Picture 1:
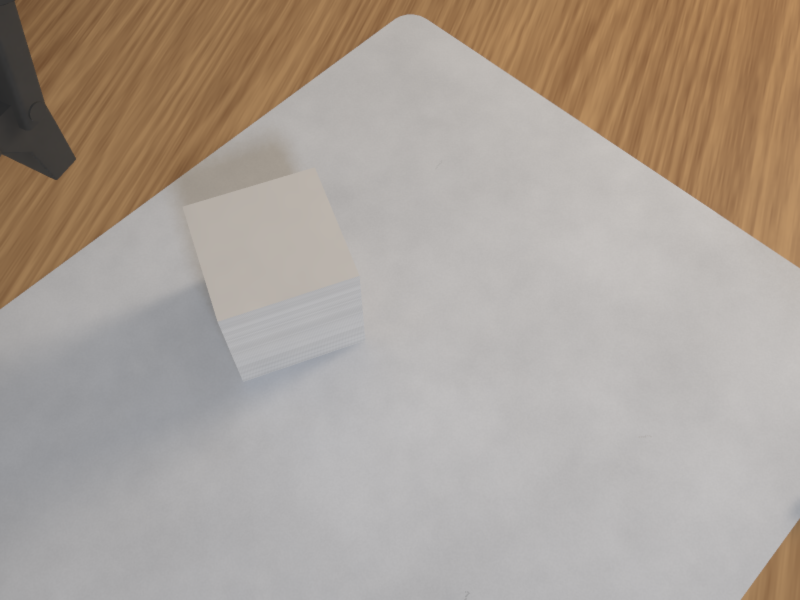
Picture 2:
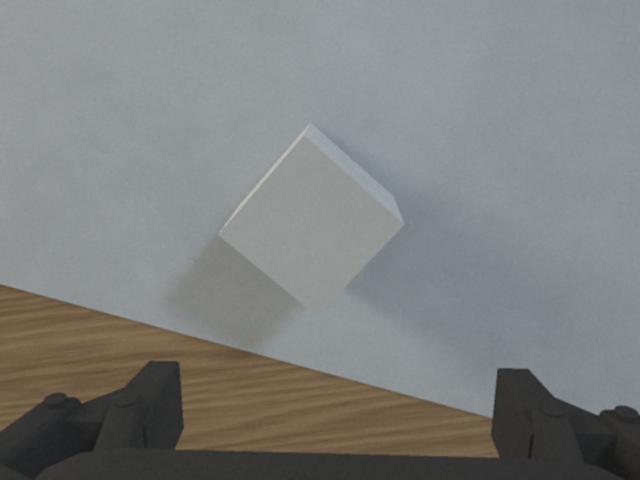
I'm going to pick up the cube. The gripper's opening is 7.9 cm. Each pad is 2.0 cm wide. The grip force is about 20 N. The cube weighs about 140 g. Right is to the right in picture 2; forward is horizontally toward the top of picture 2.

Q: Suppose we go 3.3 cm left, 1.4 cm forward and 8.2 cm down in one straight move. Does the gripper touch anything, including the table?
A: No.
